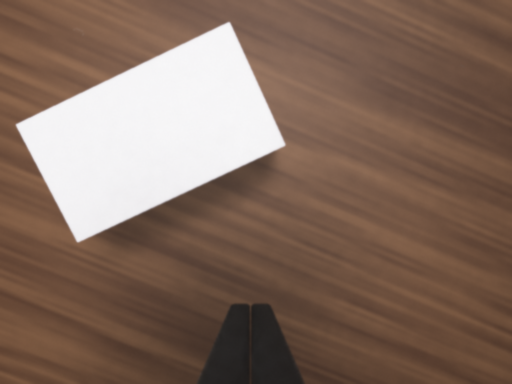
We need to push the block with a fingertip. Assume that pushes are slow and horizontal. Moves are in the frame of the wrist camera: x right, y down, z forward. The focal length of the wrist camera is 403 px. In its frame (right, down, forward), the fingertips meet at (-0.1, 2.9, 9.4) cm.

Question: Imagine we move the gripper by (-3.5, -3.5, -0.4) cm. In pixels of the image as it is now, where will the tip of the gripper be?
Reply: (94, 167)

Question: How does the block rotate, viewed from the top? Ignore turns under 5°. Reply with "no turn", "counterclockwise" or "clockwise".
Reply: clockwise
